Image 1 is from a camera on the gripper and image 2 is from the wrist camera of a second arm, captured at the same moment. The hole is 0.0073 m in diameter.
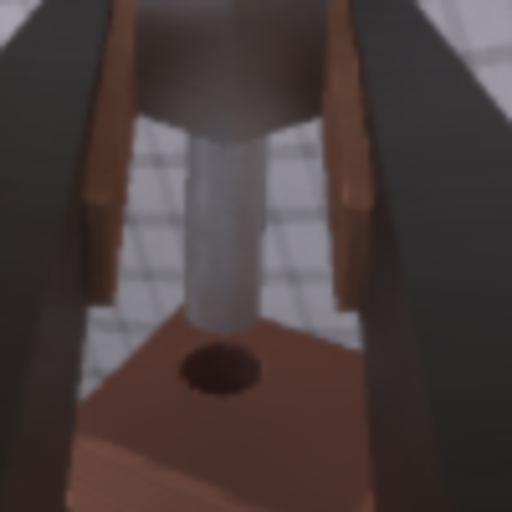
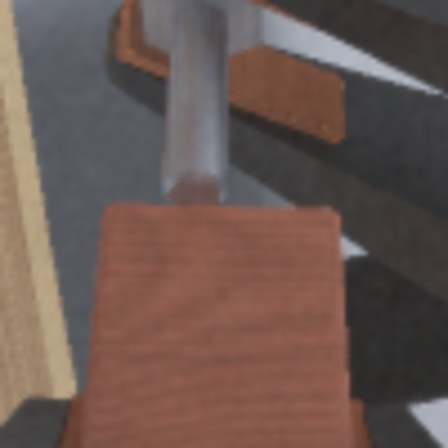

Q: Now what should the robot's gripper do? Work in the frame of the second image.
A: It's lined up and straight, so guide it straight in.

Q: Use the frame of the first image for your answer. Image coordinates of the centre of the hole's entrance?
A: (220, 366)

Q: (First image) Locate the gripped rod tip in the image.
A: (222, 315)

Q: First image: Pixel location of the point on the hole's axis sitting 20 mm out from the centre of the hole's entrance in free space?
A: (225, 211)

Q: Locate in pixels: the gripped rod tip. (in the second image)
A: (194, 195)

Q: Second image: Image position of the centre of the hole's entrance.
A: (192, 249)

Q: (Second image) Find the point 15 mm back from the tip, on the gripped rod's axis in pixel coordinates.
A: (198, 90)

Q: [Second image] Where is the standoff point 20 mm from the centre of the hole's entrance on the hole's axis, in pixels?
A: (197, 104)

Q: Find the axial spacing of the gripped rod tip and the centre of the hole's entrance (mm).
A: 7.0

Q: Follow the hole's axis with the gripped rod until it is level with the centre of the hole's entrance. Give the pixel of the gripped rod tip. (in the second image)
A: (192, 249)

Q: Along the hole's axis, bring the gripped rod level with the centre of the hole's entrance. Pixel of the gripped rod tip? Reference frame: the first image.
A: (220, 366)
